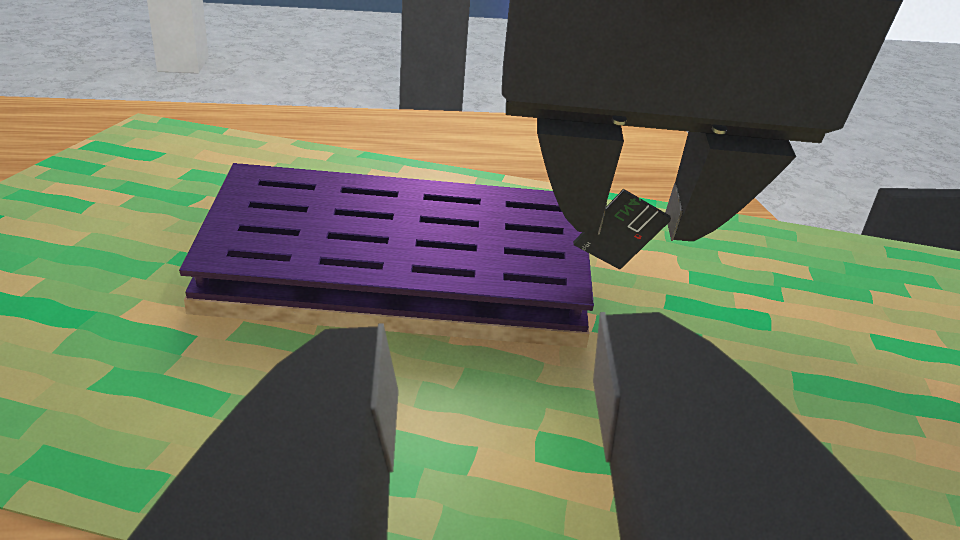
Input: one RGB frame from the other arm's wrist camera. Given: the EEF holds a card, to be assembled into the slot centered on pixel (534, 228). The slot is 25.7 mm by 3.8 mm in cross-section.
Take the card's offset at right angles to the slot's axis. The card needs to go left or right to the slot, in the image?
Left

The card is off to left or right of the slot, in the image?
Right

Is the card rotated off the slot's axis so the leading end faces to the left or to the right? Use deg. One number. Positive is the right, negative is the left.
-27

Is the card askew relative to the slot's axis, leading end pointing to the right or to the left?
Left

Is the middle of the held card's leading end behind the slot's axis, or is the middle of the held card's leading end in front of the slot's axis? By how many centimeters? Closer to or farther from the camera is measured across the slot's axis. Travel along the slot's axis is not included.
In front, 2.25 cm

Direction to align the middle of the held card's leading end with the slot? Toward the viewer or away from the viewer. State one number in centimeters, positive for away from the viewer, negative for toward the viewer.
2.25

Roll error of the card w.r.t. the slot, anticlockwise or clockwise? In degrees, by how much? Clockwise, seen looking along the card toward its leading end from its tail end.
0°
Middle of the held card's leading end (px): (596, 256)
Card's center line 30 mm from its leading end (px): (644, 207)
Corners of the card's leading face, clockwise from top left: (572, 241), (619, 266), (619, 270), (573, 245)
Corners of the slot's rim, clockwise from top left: (505, 223), (562, 228), (563, 234), (505, 229)
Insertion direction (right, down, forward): [-0.07, 0.73, 0.68]
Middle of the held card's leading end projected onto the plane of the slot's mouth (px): (592, 274)
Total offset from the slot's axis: 3.60 cm
